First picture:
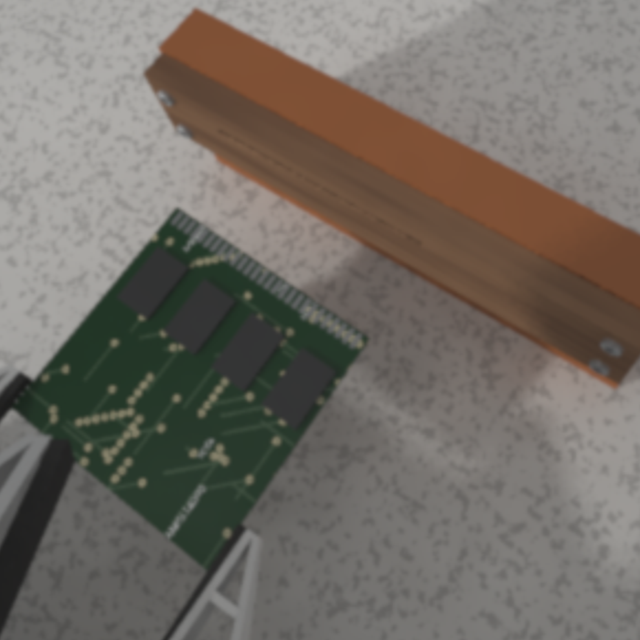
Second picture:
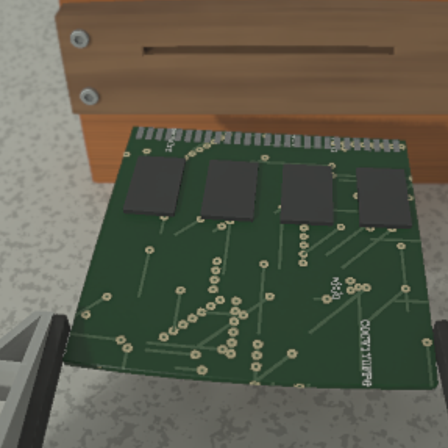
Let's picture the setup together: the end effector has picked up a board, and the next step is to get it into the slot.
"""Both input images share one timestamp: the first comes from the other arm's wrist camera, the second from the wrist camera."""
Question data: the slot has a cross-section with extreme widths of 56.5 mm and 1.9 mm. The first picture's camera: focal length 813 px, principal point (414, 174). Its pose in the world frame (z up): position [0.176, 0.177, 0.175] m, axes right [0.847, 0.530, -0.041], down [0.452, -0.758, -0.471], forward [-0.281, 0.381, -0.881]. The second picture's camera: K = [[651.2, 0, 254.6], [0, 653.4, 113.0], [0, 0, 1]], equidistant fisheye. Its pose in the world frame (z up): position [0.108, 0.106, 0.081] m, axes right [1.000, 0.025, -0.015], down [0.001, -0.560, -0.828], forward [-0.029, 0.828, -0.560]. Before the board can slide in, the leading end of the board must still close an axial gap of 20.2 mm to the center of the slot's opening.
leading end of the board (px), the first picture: (270, 270)
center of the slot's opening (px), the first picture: (315, 185)
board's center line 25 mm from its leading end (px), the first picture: (199, 362)
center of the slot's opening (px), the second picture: (268, 50)
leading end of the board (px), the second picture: (268, 135)
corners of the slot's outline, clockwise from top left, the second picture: (145, 47), (392, 47), (391, 55), (146, 55)
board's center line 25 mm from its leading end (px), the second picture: (260, 228)
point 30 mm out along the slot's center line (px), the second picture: (267, 129)
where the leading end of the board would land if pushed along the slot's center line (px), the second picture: (269, 83)
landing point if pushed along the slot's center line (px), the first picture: (321, 202)
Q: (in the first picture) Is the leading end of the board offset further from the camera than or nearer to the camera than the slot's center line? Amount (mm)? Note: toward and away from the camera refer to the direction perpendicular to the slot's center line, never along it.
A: 7.9 mm further
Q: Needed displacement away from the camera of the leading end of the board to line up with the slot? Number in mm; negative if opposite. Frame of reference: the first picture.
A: -7.9
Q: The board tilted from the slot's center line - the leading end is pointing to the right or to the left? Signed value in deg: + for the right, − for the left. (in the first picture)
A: 0.6
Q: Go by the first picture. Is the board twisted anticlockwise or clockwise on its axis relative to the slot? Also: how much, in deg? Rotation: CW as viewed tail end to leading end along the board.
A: 1.6 degrees clockwise
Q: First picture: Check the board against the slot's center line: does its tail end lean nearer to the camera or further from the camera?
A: further
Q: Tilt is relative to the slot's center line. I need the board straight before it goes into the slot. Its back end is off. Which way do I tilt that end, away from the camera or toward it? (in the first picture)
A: Toward the camera.
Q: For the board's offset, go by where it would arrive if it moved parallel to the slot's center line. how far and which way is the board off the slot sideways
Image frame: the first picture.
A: 3.3 mm right
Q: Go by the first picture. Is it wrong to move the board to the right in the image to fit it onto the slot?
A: Yes
